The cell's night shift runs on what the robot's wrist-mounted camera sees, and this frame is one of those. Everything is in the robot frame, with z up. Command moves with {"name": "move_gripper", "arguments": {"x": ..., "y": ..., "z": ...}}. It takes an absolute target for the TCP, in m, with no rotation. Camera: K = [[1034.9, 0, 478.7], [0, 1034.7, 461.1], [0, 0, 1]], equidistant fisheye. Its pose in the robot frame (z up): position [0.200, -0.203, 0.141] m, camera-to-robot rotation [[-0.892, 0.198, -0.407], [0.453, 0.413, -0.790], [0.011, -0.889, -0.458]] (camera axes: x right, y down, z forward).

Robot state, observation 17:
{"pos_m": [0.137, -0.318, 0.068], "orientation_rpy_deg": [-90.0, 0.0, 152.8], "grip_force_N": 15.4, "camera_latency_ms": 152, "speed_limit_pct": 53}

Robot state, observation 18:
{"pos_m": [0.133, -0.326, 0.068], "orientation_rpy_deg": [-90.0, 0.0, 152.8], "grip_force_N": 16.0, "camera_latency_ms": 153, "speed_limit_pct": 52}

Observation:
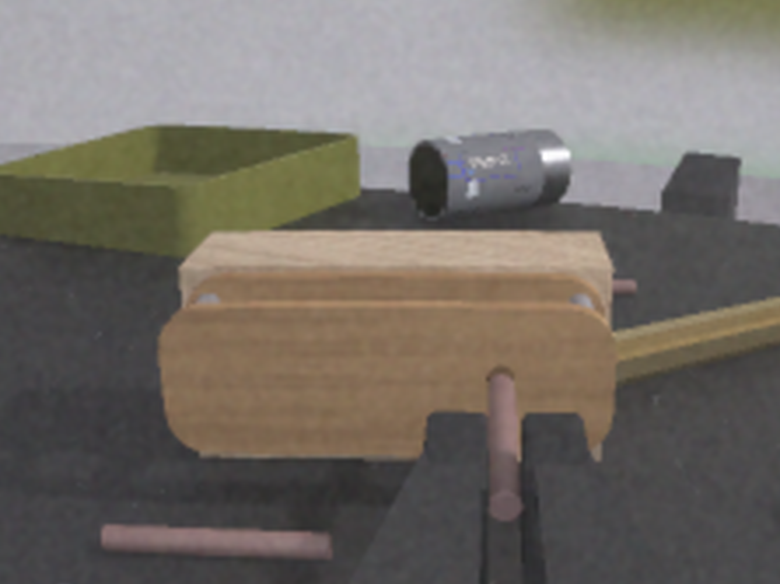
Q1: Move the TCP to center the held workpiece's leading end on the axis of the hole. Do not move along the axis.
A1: {"name": "move_gripper", "arguments": {"x": 0.133, "y": -0.326, "z": 0.068}}
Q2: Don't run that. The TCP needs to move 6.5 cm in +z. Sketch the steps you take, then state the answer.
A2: Now at [0.133, -0.326, 0.068]
Move by [0.000, 0.000, 0.065]
x: 0.133 + 0.000 = 0.133
y: -0.326 + 0.000 = -0.326
z: 0.068 + 0.065 = 0.133
Final answer: {"name": "move_gripper", "arguments": {"x": 0.133, "y": -0.326, "z": 0.133}}
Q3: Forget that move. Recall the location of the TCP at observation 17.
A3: [0.137, -0.318, 0.068]
